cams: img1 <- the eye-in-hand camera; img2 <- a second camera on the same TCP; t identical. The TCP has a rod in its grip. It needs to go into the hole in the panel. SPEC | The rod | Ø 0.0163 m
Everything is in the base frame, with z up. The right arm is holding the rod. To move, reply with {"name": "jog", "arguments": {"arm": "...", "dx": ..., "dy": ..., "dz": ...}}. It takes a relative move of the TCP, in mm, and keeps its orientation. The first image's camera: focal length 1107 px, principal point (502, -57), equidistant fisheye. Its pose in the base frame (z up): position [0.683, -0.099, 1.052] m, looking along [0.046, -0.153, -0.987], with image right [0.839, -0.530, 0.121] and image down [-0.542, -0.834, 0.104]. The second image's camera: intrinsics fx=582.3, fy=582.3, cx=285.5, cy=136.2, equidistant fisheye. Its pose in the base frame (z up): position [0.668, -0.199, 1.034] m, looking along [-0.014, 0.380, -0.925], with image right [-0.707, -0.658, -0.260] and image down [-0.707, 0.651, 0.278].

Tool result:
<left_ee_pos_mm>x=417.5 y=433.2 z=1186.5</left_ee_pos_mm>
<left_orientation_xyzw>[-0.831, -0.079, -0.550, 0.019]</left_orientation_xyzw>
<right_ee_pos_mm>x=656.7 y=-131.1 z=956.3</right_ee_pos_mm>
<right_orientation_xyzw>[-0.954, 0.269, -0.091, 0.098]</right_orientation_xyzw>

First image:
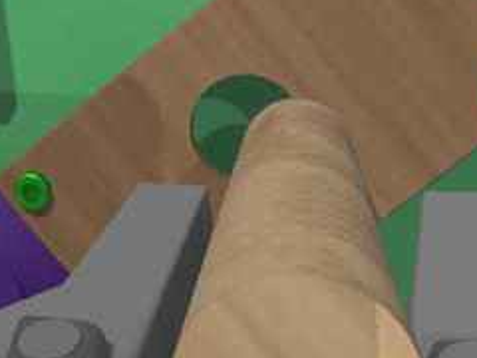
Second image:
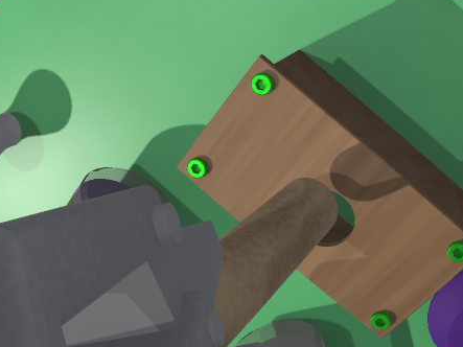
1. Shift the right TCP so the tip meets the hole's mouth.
{"name": "jog", "arguments": {"arm": "right", "dx": -7.1, "dy": 4.9, "dz": -11.7}}
